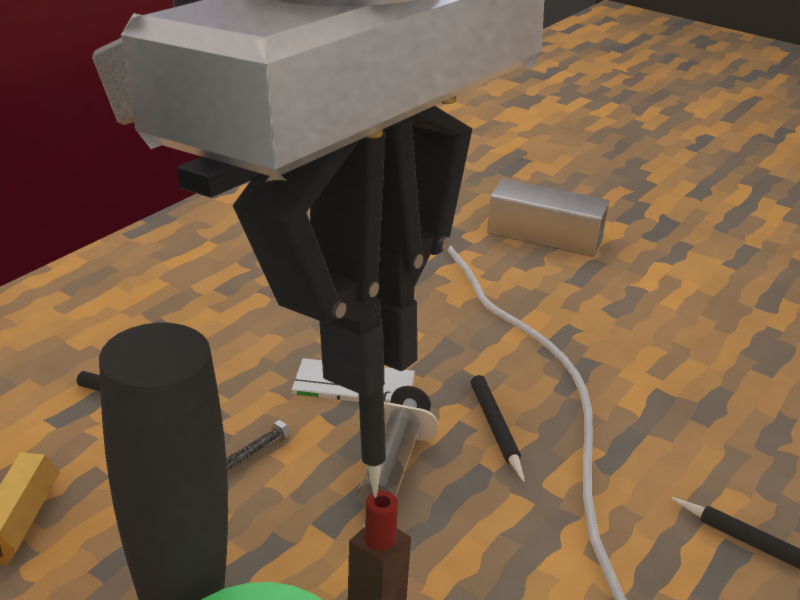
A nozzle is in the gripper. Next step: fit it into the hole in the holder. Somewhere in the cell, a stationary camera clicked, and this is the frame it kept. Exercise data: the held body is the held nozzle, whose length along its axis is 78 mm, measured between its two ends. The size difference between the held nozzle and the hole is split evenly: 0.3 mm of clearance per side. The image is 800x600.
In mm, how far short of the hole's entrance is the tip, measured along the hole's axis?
0.2 mm

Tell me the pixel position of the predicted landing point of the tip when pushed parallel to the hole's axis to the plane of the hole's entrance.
(375, 496)

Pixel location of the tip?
(375, 496)

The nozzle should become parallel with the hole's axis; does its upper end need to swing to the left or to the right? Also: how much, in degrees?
4 deg right

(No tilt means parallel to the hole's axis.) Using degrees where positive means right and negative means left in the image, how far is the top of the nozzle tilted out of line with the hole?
-4°

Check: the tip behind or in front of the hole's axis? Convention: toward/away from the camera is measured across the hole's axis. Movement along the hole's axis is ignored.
behind

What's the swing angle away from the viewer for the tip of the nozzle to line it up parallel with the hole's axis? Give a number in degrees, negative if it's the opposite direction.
4

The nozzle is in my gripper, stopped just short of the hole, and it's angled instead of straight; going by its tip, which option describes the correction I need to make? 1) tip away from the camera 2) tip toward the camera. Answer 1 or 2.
1

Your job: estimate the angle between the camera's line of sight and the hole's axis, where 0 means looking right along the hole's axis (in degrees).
45

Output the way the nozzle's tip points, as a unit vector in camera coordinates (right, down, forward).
[0.02, 0.87, 0.48]
